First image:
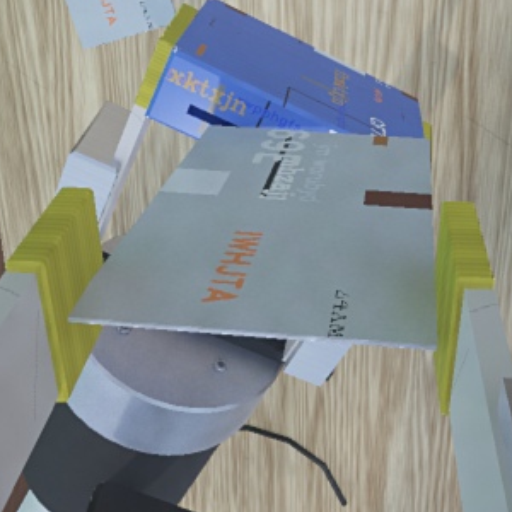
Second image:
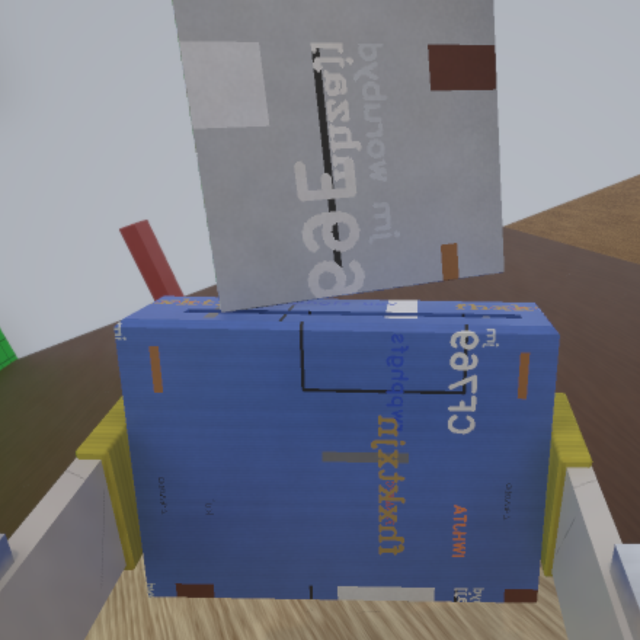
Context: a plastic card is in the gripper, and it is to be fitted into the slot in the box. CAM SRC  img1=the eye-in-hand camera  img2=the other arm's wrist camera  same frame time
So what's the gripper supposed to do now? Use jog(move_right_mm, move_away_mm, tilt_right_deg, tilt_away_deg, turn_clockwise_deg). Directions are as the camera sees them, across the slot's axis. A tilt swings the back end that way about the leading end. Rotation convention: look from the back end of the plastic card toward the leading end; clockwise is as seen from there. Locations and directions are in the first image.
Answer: jog(-5.6, 8.4, 4, 4, 25)
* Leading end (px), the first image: (318, 133)
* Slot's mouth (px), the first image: (291, 156)
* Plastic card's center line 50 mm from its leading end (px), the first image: (287, 223)
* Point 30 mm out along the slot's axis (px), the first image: (280, 216)
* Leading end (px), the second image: (374, 290)
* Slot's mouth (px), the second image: (353, 313)
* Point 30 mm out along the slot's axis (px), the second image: (351, 121)
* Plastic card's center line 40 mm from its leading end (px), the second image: (352, 48)
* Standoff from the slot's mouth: 2.0 mm
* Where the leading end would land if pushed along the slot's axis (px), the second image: (374, 301)
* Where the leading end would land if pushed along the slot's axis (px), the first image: (319, 130)
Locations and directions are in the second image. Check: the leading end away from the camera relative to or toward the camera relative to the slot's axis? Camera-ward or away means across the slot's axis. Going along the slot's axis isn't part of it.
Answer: Away
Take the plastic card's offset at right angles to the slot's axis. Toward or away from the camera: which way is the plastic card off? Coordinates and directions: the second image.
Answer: Away from the camera
